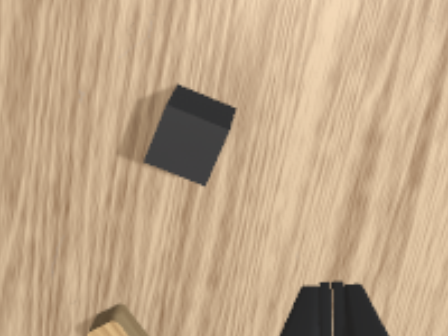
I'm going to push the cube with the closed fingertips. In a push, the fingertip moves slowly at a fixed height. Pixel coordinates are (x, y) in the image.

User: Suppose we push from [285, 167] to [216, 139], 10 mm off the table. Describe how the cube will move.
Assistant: It slides along with almost no turn.
